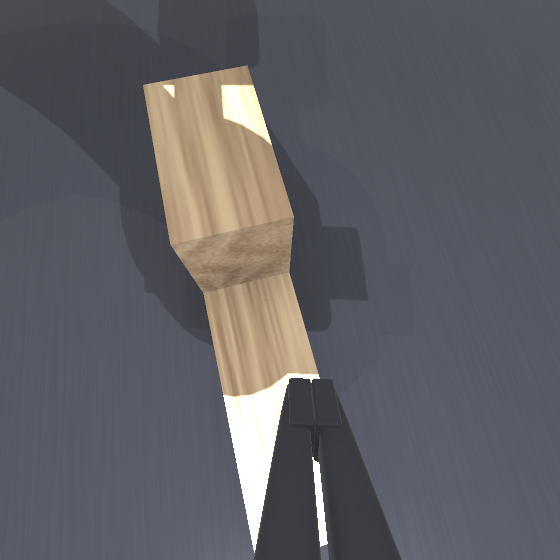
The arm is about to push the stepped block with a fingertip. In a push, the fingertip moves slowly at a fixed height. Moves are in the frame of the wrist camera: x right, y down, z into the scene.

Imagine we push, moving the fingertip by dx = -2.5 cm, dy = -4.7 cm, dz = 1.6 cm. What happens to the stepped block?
It slides along with almost no turn.

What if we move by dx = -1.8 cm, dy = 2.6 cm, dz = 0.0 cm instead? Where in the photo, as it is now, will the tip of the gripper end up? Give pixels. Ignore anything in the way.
(254, 477)

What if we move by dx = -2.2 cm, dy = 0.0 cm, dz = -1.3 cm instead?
(235, 410)

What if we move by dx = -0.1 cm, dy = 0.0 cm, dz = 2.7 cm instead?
(300, 373)
